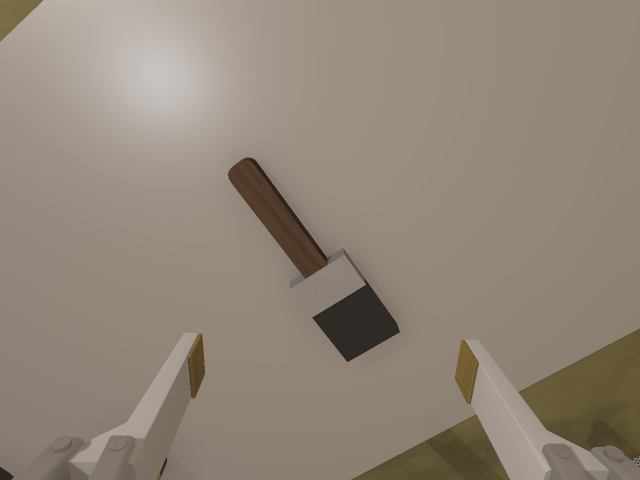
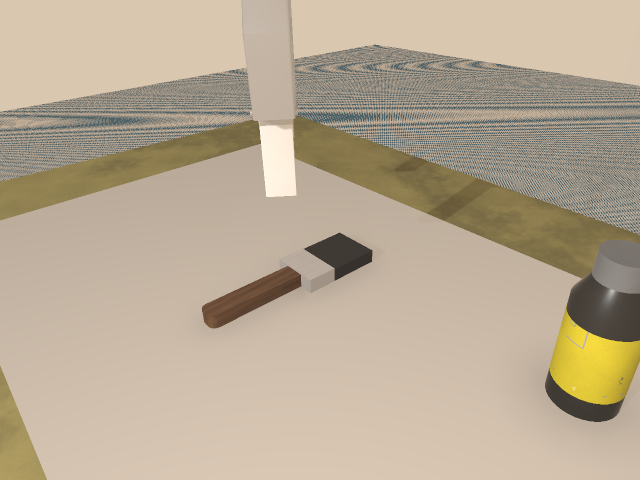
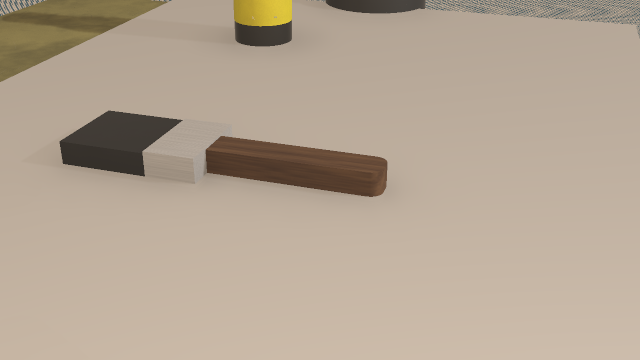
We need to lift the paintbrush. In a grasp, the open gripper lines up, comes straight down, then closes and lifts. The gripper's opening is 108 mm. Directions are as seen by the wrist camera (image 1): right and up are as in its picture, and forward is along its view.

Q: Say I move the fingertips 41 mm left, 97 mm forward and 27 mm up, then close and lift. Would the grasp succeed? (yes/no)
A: no

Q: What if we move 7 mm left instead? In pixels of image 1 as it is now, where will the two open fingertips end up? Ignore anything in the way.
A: (186, 353) and (440, 359)

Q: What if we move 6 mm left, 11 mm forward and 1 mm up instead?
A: (197, 345) and (435, 350)
